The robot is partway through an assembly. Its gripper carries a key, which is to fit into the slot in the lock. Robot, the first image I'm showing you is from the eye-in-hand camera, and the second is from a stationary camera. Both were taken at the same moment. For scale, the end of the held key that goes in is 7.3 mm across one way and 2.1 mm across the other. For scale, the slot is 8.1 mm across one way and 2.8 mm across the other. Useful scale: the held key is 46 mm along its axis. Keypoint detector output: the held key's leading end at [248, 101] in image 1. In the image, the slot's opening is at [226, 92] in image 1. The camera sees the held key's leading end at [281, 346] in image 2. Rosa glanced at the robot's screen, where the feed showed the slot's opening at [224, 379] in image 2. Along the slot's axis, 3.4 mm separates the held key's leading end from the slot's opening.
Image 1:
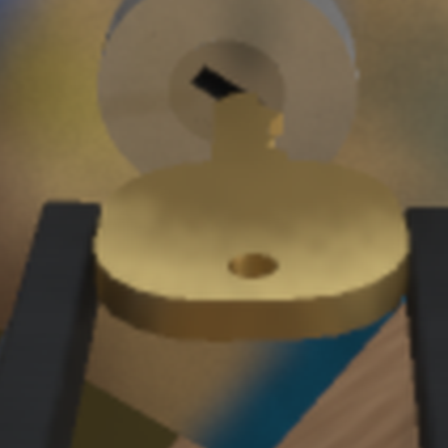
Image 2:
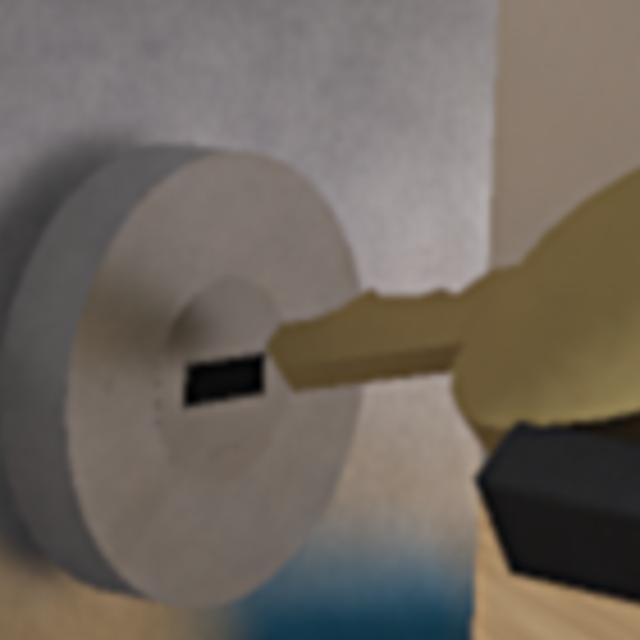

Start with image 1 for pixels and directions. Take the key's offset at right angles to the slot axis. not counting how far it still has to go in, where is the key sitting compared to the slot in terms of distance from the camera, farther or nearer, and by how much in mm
nearer, 1 mm

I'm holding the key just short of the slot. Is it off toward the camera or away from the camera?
It's off toward the camera.

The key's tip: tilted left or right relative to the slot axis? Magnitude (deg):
left, 2°

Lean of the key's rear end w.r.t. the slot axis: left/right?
right

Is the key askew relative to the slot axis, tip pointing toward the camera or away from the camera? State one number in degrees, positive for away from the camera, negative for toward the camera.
14

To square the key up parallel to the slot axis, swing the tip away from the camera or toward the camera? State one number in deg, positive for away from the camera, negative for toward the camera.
-14

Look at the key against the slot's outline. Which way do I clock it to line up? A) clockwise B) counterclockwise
A

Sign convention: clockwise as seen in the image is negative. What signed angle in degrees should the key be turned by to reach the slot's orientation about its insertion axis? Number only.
-36

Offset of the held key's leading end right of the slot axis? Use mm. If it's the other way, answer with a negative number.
2
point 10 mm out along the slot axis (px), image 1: [222, 146]
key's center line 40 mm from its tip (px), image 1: [252, 282]
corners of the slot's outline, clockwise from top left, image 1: [204, 64], [263, 102], [249, 119], [190, 82]
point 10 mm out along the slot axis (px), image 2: [346, 399]
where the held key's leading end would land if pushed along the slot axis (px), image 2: [240, 340]
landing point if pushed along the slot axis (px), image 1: [249, 83]
